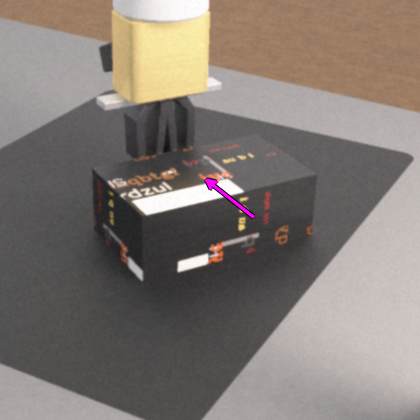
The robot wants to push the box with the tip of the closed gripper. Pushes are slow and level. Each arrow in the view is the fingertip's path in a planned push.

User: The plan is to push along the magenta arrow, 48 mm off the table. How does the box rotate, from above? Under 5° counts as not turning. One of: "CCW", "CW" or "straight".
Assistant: straight

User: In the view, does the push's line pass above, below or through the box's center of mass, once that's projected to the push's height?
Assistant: Through it

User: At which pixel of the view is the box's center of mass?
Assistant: (203, 202)

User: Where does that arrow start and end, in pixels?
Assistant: From (253, 216) to (207, 180)
